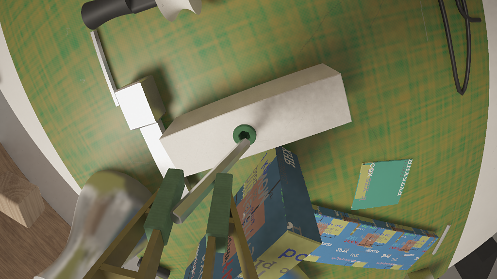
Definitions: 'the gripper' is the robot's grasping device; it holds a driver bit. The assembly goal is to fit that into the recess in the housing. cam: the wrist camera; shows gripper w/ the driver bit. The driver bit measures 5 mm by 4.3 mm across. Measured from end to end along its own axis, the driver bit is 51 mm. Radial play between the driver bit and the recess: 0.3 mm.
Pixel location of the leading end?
(245, 142)
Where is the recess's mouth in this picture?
(244, 136)
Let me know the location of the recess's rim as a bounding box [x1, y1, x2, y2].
[238, 131, 250, 141]
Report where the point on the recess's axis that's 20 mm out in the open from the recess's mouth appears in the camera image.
(242, 157)
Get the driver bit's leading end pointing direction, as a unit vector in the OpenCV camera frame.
[0.38, -0.41, 0.83]
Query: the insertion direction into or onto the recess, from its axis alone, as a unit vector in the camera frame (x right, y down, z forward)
[0.02, -0.44, 0.90]
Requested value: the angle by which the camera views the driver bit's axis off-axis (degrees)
35
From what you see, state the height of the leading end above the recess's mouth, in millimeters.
7.9
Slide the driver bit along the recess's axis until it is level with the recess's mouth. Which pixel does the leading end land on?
(246, 135)
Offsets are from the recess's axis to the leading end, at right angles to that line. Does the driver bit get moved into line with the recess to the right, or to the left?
left
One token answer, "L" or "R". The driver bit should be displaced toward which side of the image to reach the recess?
L
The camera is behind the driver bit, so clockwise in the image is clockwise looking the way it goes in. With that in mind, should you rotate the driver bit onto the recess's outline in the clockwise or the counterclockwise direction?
Rotate it in the counterclockwise direction.
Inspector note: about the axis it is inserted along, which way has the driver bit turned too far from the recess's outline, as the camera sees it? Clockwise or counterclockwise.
clockwise
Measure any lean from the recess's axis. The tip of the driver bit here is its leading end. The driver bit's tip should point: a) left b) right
a
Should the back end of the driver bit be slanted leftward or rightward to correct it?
It should be slanted rightward.
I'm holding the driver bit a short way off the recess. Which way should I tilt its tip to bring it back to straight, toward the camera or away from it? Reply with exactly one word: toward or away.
away
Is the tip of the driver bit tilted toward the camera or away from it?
toward
